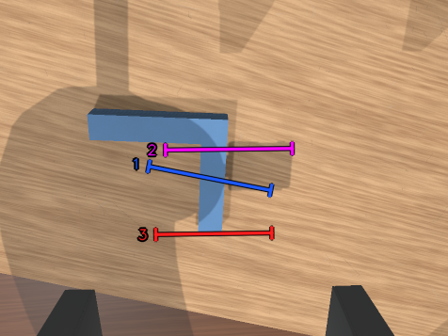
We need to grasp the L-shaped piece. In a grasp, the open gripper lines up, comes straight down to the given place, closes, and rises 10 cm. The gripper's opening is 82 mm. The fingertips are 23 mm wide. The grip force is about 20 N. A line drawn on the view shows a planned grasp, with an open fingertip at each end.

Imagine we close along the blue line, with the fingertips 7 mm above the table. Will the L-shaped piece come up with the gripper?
Yes.
